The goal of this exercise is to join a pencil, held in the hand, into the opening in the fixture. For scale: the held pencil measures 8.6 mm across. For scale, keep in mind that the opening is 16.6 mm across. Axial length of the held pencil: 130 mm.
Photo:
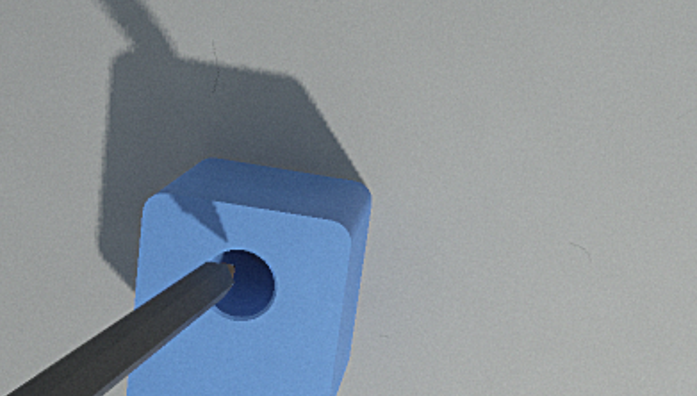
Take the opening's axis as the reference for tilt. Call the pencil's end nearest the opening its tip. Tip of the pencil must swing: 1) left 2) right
1
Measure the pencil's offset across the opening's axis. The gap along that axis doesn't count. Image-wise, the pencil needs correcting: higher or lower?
Lower
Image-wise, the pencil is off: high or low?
High
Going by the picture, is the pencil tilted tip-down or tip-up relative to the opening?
tip-down
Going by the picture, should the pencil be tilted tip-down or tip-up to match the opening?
tip-up
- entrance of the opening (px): x=238, y=284
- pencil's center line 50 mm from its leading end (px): x=147, y=329
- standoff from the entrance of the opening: 6.1 mm
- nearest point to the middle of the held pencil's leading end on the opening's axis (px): x=231, y=293
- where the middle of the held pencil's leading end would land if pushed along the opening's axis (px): x=239, y=258
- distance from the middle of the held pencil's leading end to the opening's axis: 6.4 mm
